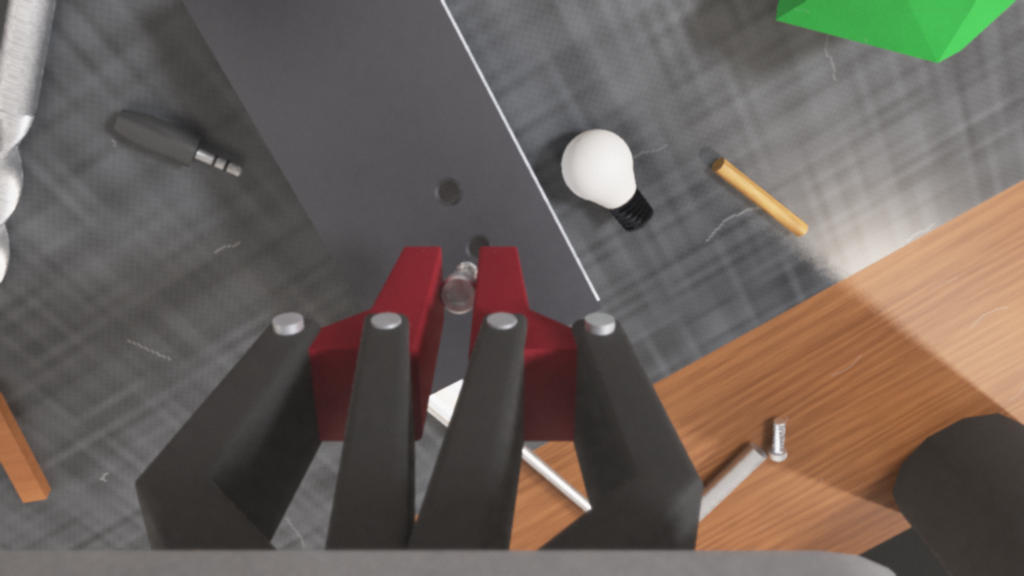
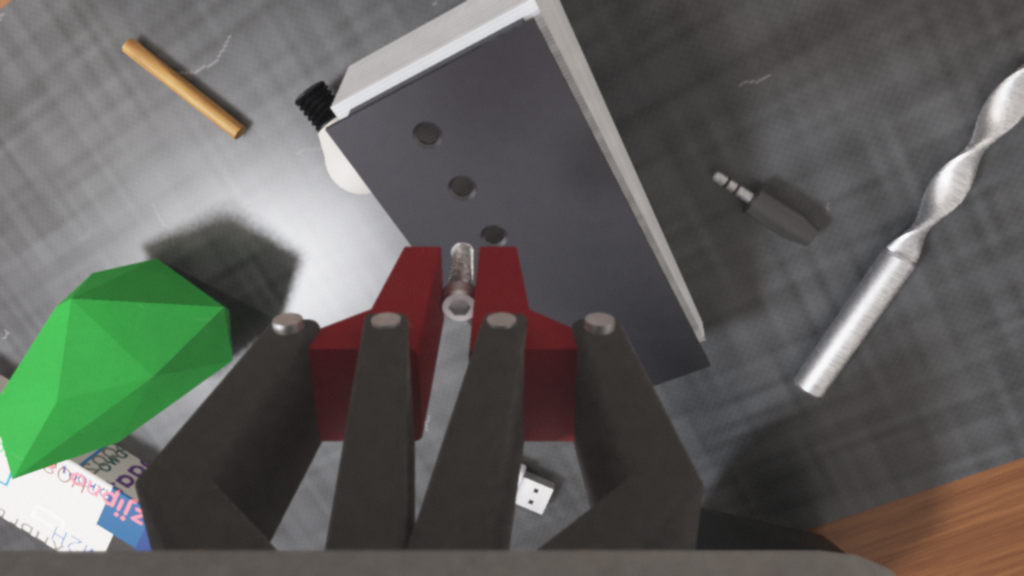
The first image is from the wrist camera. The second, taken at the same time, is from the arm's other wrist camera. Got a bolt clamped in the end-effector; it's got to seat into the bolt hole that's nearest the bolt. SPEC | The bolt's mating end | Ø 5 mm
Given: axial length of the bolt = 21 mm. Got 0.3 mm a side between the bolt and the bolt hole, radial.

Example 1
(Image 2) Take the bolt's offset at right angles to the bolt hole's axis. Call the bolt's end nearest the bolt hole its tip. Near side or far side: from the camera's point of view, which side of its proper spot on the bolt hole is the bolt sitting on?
Near side
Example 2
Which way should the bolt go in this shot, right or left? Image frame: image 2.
It should go left.
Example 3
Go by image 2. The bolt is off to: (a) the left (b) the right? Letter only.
b
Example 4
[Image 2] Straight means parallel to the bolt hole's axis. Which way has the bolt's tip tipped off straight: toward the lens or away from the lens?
Away from the lens, by 3°.
